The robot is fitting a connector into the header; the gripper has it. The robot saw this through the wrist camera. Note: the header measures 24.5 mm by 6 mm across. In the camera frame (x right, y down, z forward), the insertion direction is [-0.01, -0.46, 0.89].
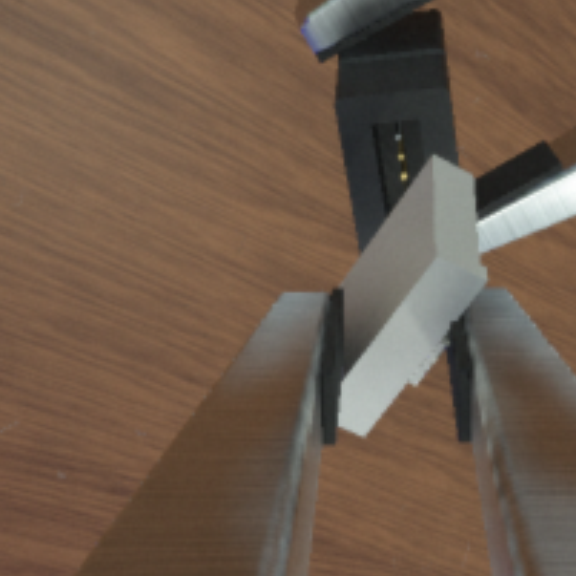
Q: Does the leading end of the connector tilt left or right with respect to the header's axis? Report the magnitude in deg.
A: right, 1.4°

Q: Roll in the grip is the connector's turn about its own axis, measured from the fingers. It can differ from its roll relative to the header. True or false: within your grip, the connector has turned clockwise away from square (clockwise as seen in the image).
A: True

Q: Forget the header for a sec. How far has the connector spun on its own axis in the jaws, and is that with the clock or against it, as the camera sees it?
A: 31.0 degrees with the clock

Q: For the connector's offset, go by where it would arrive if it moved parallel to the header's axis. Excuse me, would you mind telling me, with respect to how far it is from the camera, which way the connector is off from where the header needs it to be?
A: Too near the camera

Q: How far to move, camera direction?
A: 2.6 mm away from the camera.

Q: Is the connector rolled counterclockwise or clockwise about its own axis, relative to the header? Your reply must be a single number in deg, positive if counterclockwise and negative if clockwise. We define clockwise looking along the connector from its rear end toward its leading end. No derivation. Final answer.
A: -37.2

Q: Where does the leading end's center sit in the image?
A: [401, 234]

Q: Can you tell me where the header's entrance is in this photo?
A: [406, 201]

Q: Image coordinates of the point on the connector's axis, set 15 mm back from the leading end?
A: [399, 319]

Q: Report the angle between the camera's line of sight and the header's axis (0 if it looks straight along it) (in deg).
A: 35.4°

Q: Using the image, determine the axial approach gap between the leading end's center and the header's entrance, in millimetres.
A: 10.5 mm

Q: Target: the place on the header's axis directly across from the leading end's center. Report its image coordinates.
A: [407, 251]

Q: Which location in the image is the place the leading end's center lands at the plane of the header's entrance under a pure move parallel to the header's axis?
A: [400, 185]
